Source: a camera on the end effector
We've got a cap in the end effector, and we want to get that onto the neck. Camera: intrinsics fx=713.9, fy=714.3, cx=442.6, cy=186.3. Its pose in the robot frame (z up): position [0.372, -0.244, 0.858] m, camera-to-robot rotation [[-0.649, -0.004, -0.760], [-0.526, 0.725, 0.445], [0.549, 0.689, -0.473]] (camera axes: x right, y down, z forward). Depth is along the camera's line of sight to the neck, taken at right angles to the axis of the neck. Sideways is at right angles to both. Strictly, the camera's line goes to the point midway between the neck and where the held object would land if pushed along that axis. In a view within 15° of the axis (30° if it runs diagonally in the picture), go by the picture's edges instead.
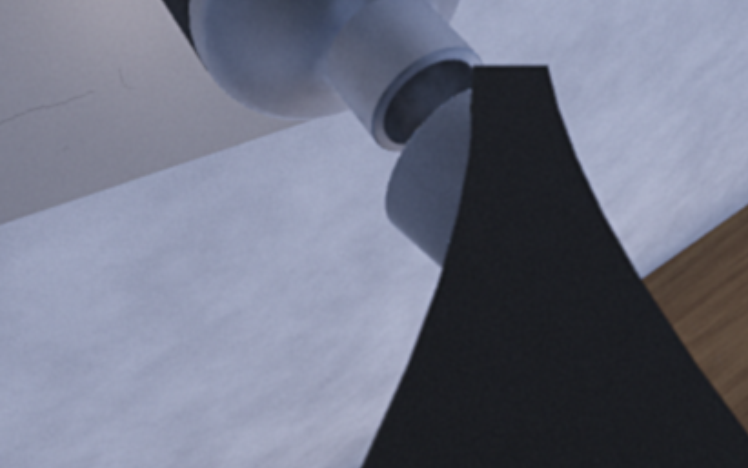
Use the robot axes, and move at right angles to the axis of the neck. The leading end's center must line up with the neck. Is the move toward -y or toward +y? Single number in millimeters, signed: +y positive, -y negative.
-2.2

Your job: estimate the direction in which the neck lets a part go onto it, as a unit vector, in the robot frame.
[0.00, 0.00, -1.00]

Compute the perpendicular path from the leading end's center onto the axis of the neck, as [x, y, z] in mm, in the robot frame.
[-3.2, -2.2, 0.0]

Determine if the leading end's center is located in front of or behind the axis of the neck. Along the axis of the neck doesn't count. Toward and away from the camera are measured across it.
In front

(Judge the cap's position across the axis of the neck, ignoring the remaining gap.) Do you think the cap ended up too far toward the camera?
Yes

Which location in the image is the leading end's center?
x=448, y=159

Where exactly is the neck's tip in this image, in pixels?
x=430, y=103

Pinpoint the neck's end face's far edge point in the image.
x=451, y=129

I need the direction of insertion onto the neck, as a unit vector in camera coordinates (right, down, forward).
[-0.55, -0.69, 0.47]

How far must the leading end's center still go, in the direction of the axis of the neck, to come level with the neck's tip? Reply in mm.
10.8 mm

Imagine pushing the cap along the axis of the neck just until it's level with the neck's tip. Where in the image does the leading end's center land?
x=409, y=112

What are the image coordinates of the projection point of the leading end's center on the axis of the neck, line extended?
x=469, y=149
